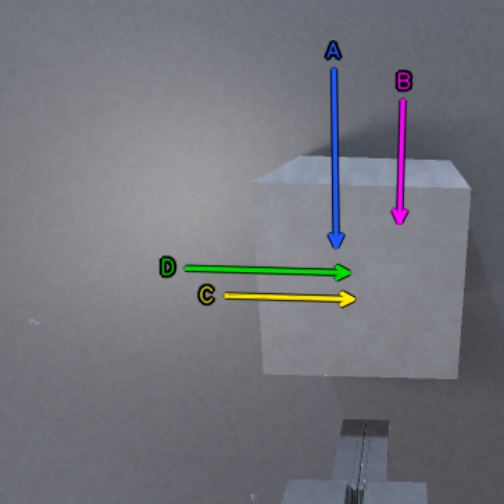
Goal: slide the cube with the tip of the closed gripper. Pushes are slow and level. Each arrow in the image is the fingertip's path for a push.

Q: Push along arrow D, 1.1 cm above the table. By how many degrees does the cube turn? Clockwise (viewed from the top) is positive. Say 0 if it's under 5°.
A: -14
